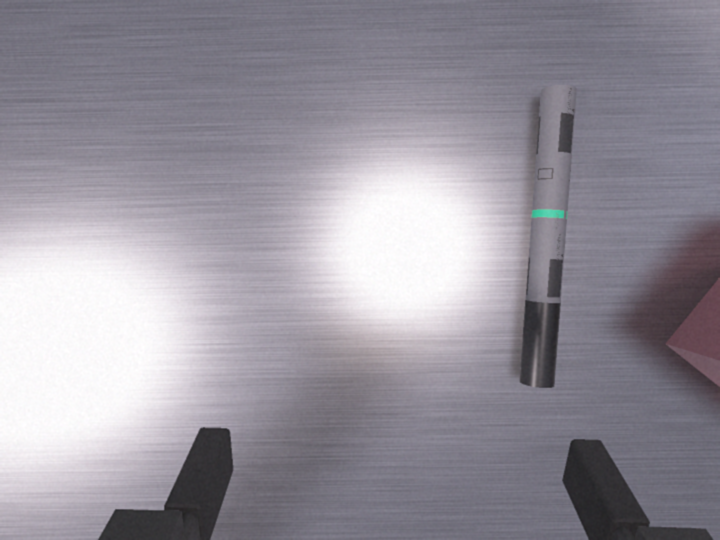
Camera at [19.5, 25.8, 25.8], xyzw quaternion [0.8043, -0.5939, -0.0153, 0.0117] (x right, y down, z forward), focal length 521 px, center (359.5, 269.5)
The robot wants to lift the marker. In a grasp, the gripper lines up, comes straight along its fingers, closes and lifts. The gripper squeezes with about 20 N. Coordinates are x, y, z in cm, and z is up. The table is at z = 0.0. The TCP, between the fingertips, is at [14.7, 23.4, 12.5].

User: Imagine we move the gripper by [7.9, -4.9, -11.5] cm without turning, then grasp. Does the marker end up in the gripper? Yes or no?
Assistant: Yes

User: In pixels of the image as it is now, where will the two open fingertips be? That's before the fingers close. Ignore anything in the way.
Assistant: [440, 229] and [623, 234]

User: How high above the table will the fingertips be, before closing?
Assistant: 1.0 cm
